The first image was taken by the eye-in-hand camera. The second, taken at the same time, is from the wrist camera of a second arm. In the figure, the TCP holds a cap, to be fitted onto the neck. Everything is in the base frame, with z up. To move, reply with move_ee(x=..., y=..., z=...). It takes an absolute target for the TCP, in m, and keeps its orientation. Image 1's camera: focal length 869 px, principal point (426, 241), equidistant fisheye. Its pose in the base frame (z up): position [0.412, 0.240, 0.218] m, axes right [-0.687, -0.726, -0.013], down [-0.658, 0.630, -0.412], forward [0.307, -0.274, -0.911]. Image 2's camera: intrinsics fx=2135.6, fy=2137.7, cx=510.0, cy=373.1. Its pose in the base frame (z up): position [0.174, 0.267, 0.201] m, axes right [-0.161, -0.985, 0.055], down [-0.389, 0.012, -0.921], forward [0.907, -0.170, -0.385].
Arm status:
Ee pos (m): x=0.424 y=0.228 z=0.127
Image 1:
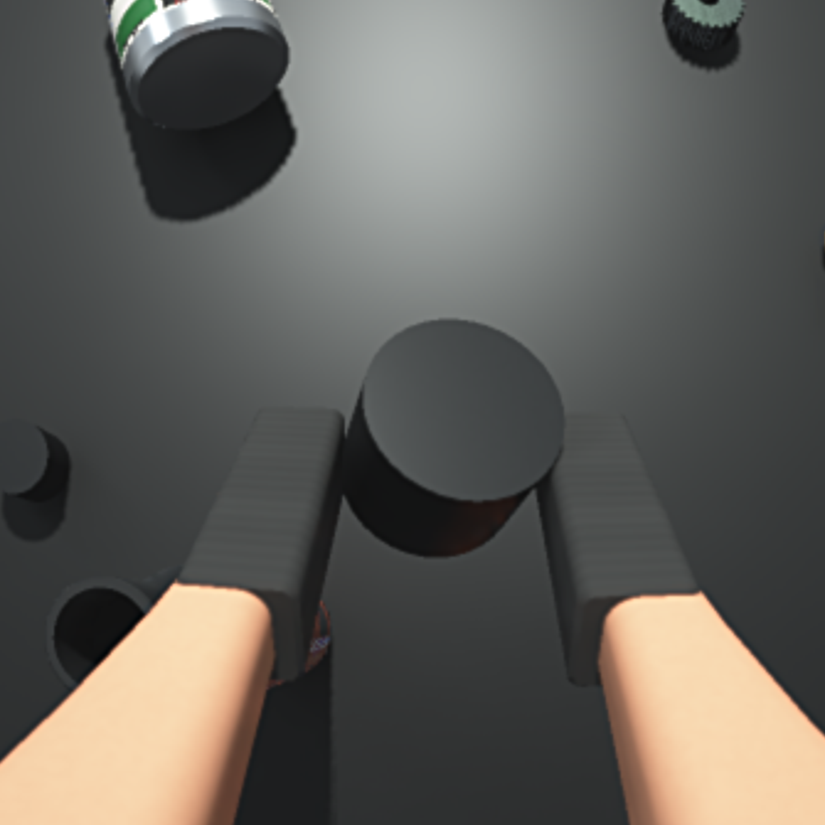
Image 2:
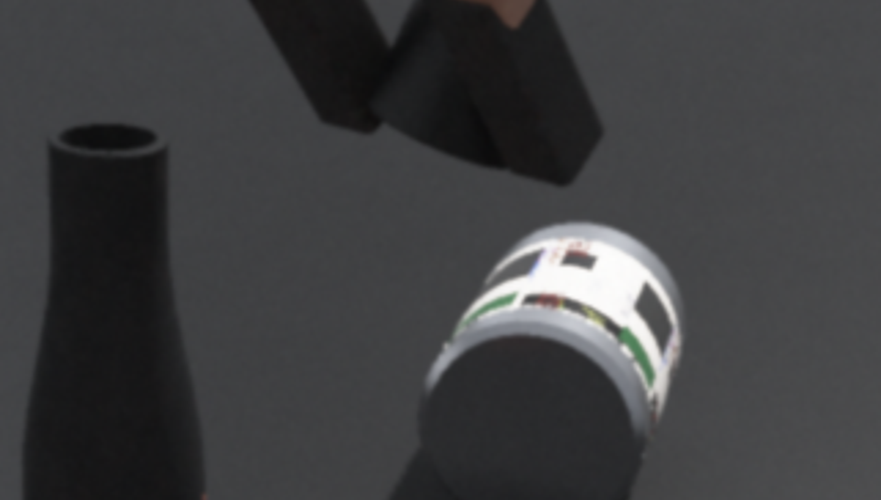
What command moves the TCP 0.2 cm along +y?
move_ee(x=0.424, y=0.230, z=0.127)
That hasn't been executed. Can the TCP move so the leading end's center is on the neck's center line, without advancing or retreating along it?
move_ee(x=0.435, y=0.268, z=0.127)
